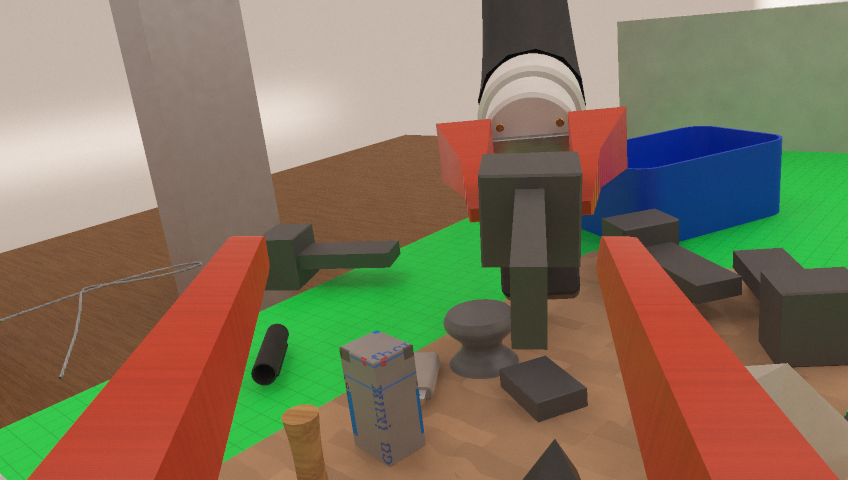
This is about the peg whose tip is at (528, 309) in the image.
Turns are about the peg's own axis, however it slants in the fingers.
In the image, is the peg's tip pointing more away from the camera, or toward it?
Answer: toward

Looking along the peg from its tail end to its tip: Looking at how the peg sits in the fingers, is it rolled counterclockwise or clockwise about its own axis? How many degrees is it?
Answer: counterclockwise, 3°
